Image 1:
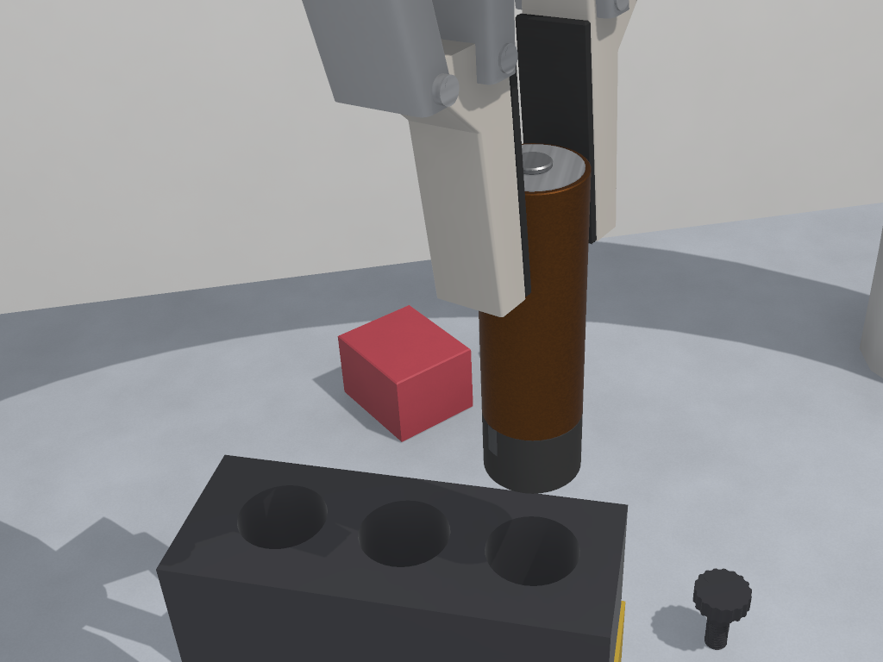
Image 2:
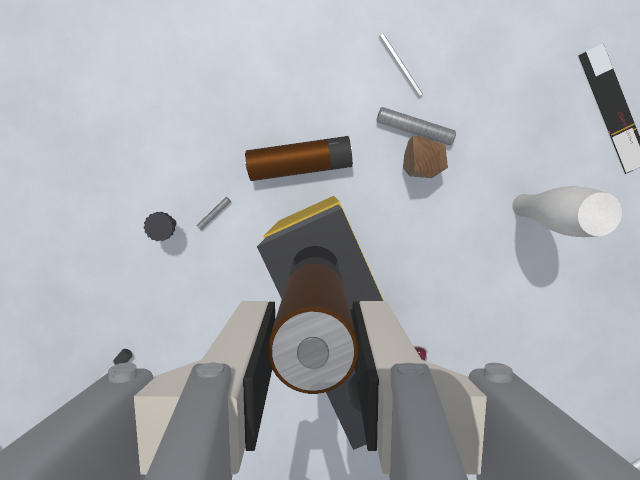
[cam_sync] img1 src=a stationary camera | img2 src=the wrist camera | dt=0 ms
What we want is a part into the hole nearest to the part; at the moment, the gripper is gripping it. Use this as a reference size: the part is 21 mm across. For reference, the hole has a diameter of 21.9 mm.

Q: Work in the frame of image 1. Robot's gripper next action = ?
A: It's lined up and straight, so slide it straight in.
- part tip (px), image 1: [532, 461]
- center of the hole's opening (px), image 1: [532, 550]
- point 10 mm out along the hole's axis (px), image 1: [532, 518]
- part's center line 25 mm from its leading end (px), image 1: [532, 368]
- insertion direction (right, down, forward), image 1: [0.05, 0.82, 0.56]
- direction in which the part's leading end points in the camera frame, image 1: [0.05, 0.82, 0.57]
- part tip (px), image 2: [315, 284]
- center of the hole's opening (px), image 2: [315, 270]
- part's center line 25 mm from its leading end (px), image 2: [314, 301]
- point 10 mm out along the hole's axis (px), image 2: [315, 275]
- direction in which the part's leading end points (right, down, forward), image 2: [0.00, -0.13, 0.99]
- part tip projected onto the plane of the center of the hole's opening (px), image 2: [315, 270]
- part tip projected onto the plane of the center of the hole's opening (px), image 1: [532, 550]
